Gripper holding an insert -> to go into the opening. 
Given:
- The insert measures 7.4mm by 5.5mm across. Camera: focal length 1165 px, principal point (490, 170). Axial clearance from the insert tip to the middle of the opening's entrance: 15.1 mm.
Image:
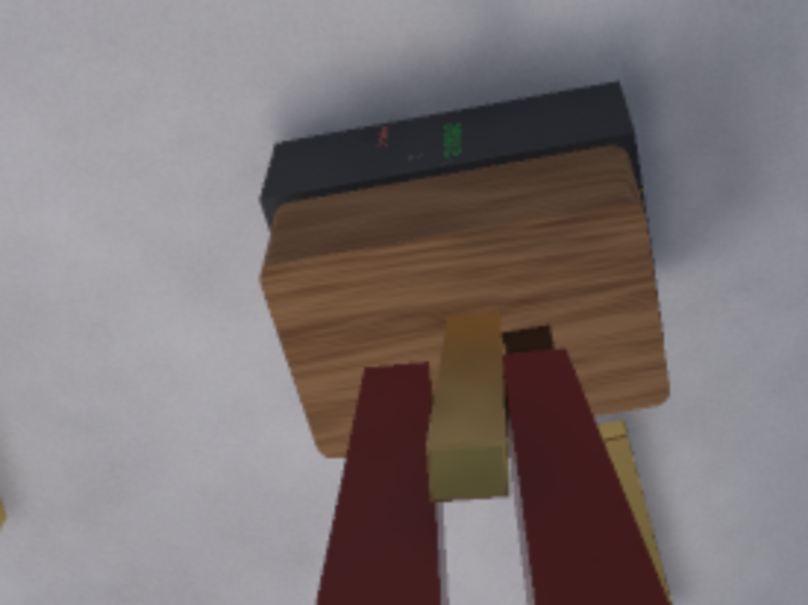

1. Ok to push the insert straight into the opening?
Not yet. Swing the insert's tail end 25 degrees away from the camera, pivoting on its tip. Twist it 7 degrees counterclockwise, as seen from its tail end. Shift the insert 7.9 mm right and 14.5 mm away from the camera. Then slide it straight in.
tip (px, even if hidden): (475, 331)
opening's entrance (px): (528, 343)
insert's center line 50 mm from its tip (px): (469, 440)
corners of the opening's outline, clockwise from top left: (500, 332), (549, 324), (555, 354), (507, 362)
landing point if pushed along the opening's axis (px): (473, 272)
